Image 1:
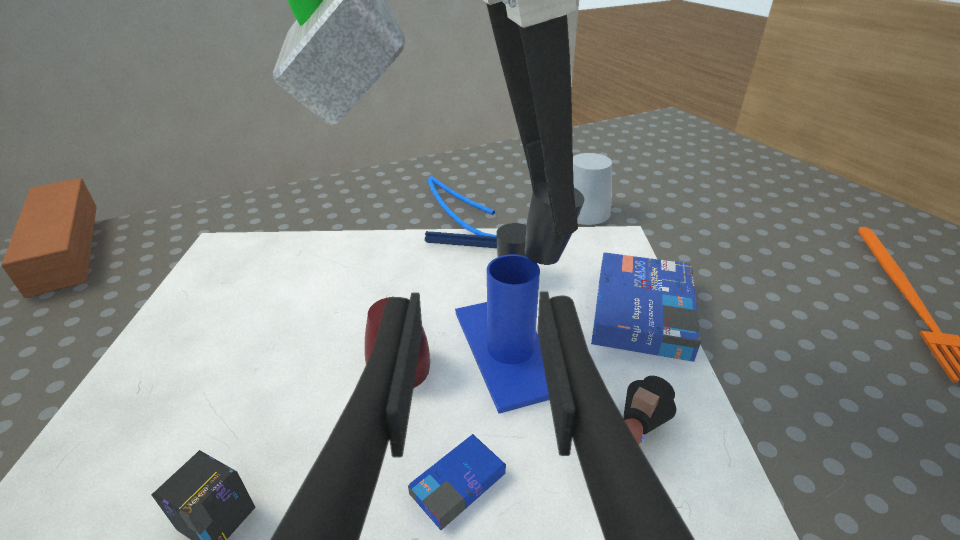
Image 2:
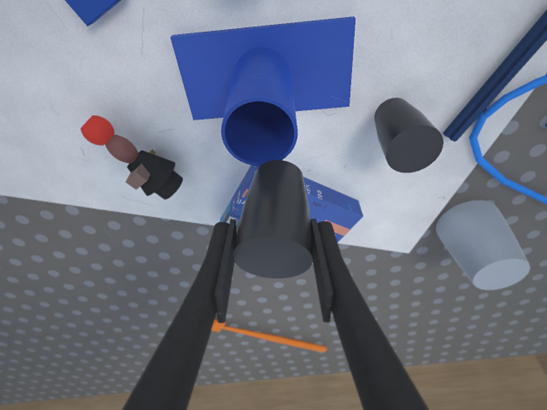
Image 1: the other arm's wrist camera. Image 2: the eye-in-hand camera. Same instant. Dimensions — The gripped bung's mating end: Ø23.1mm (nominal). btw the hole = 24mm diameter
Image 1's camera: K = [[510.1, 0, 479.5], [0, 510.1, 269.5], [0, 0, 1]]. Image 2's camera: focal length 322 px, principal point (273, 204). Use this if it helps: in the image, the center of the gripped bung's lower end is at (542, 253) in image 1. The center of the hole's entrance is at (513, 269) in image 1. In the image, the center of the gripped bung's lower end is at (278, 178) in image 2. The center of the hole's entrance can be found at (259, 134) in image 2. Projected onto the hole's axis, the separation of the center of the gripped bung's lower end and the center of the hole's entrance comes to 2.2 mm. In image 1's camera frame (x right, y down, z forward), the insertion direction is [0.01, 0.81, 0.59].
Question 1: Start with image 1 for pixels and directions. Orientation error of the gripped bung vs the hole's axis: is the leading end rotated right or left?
Left

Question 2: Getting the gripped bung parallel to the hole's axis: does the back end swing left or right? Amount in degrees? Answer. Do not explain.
9° left

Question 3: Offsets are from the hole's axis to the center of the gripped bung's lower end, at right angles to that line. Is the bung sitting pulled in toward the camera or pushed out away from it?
Pushed out away from the camera, 12.0 mm.

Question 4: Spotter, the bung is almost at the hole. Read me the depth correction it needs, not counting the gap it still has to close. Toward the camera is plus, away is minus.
+12.0 mm
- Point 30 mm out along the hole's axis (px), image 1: (514, 217)
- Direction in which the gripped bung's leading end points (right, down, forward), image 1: [-0.15, 0.77, 0.62]
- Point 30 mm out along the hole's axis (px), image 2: (256, 189)
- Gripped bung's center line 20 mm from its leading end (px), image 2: (275, 220)
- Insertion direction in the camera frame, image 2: [-0.01, -0.67, 0.75]
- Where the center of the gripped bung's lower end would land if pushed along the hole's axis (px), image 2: (278, 174)
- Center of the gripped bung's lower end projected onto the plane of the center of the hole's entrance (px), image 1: (541, 257)
